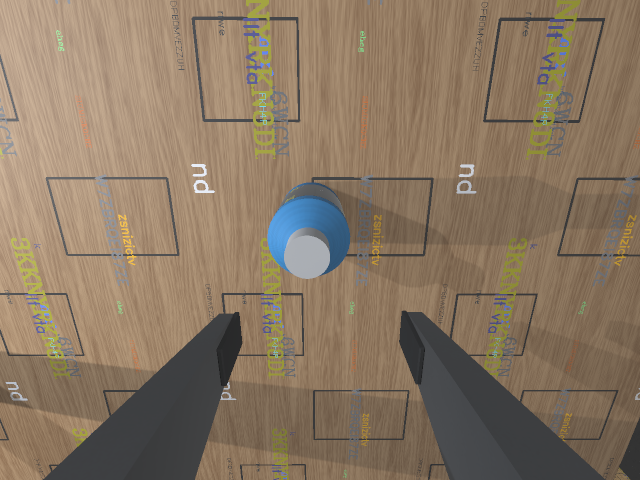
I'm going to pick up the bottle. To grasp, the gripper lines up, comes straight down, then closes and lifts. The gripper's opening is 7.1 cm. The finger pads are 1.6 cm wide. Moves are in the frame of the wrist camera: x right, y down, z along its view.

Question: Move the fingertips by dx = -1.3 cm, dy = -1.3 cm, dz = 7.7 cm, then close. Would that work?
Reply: No.
